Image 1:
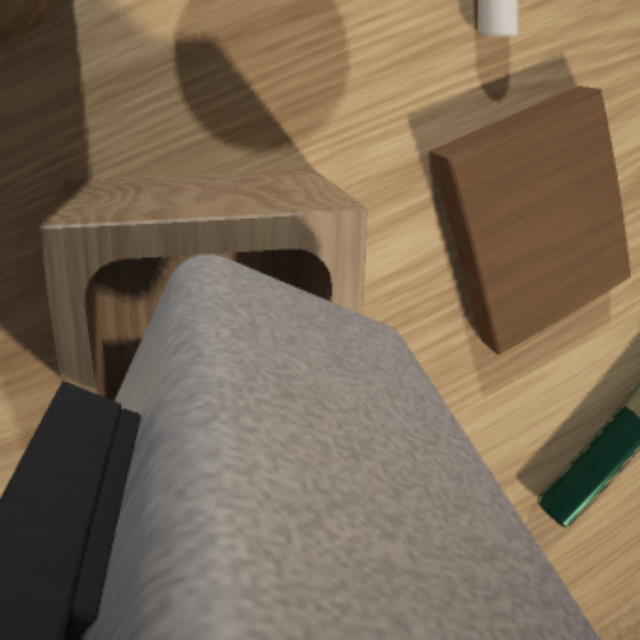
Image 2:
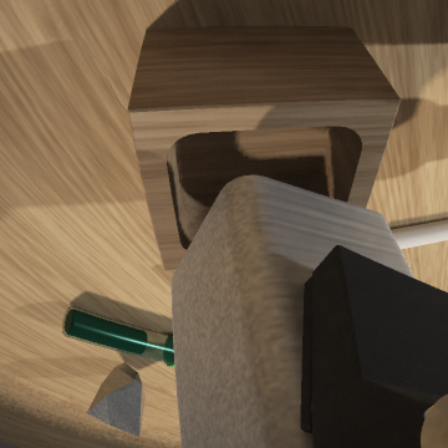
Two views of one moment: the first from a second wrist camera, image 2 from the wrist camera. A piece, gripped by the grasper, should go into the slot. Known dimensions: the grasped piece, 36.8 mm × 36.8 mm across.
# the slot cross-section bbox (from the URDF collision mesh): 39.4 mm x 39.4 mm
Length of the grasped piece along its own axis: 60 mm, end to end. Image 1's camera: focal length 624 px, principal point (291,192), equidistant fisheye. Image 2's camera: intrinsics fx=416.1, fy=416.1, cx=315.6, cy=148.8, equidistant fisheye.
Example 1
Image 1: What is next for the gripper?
Swing the piece's rear end 5° right, pivoting on its tip. Roll it 26° counterclockwise, as seen from its rear end. Move the piece 4.5 mm left. Then slide it straight in.
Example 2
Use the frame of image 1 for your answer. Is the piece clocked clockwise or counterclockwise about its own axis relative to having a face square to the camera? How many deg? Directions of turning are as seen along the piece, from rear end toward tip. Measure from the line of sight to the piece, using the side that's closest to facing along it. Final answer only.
Clockwise, 32°
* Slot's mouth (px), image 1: (213,367)
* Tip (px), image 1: (253,398)
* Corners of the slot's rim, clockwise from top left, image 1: (80,261), (333,245), (326,447), (109,469)
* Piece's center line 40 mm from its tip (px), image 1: (288,612)
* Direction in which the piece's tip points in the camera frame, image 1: [-0.13, -0.23, 0.96]
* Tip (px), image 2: (277,257)
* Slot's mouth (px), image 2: (264,200)
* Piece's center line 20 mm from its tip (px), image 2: (298,341)
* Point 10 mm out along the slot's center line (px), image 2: (271,236)
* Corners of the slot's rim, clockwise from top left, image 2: (162,134), (368,124), (335,243), (183,257)
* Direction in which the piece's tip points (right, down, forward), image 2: [-0.24, -0.59, 0.77]
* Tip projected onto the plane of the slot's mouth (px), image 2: (268,212)
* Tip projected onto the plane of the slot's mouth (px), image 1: (240,359)
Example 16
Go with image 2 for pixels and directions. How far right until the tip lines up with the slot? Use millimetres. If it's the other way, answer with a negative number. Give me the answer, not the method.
-0.2
